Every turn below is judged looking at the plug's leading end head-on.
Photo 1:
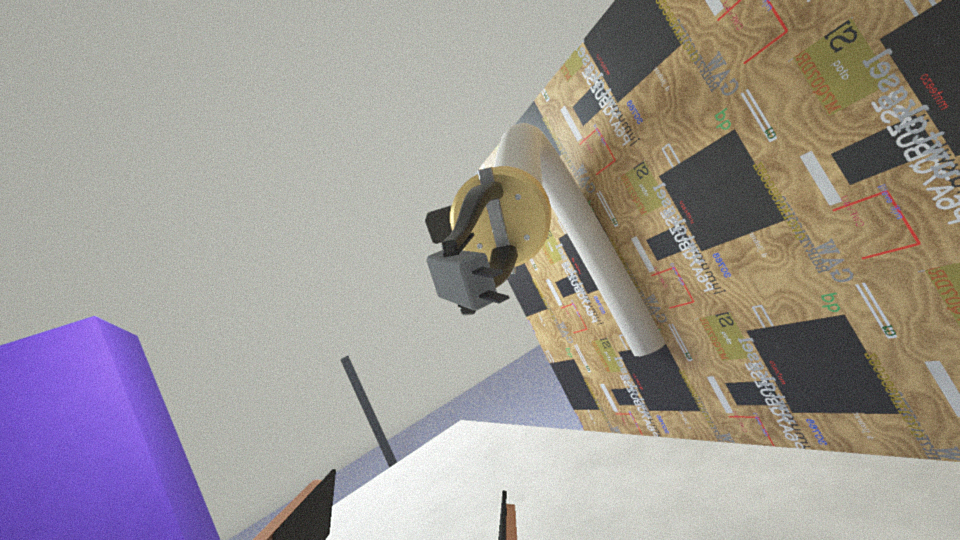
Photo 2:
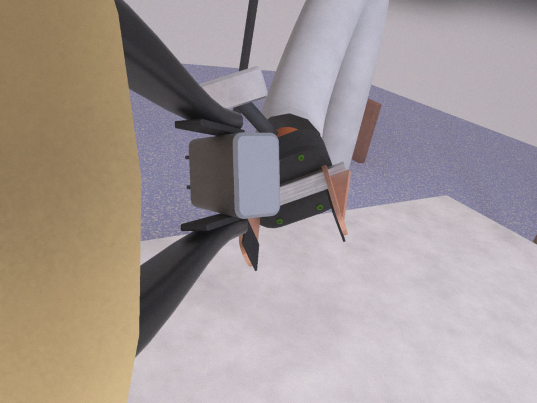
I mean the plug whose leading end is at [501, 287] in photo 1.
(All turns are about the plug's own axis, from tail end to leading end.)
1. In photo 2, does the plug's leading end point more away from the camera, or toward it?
away
